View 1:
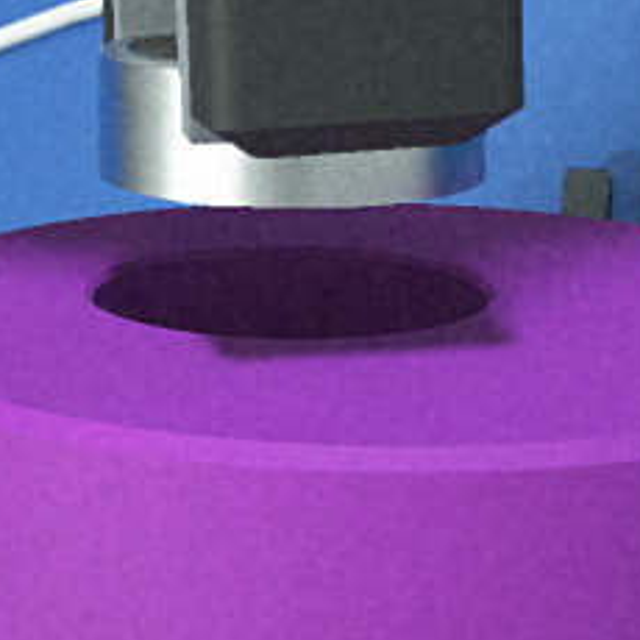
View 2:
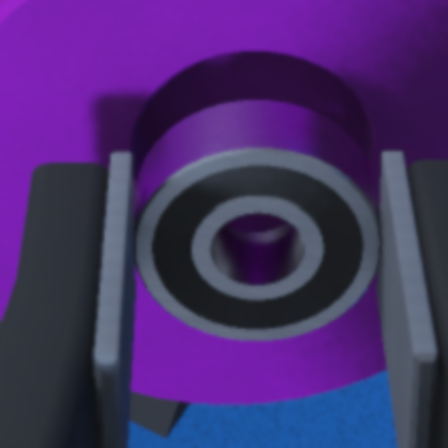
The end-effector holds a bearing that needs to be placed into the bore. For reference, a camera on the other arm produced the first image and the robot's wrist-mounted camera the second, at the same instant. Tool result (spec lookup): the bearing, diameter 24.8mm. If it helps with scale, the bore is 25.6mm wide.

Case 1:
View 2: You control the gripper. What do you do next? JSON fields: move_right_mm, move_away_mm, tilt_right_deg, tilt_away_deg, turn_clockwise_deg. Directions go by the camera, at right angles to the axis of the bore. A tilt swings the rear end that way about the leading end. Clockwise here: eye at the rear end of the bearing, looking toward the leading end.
{"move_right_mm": 0.0, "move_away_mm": 0.0, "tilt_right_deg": 0, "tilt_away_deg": 0, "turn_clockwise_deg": 0}
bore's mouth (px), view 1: (290, 287)
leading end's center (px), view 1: (291, 172)
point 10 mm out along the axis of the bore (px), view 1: (292, 134)
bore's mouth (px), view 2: (253, 152)
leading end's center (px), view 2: (255, 197)
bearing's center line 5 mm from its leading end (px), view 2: (256, 229)
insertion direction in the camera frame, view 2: [0.01, -0.47, 0.88]
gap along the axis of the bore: 7.6 mm
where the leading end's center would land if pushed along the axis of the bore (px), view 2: (253, 152)
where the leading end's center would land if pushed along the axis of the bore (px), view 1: (290, 287)
